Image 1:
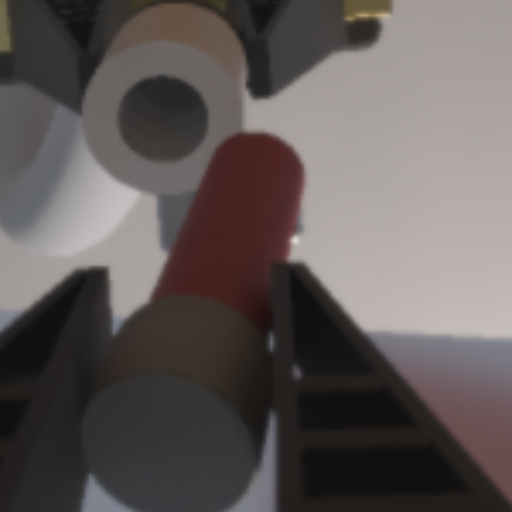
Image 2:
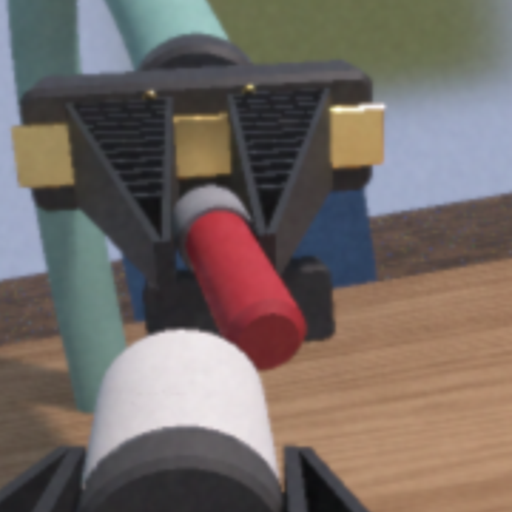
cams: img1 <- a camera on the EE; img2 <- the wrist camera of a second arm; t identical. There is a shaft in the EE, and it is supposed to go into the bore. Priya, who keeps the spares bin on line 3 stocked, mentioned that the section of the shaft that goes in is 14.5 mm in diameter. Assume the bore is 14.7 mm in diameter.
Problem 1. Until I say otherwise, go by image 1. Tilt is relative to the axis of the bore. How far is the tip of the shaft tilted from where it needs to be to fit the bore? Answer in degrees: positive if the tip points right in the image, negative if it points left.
+8°

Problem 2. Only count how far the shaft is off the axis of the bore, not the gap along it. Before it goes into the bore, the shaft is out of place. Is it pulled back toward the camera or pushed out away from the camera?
Pushed out

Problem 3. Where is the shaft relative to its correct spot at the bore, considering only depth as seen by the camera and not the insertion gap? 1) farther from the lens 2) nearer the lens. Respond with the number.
1

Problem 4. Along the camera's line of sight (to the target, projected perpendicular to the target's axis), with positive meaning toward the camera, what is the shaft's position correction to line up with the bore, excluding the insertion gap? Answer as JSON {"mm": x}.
{"mm": 1.2}

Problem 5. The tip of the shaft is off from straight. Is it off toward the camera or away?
toward

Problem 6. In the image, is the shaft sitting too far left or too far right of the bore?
Right

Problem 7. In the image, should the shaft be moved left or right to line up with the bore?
Left
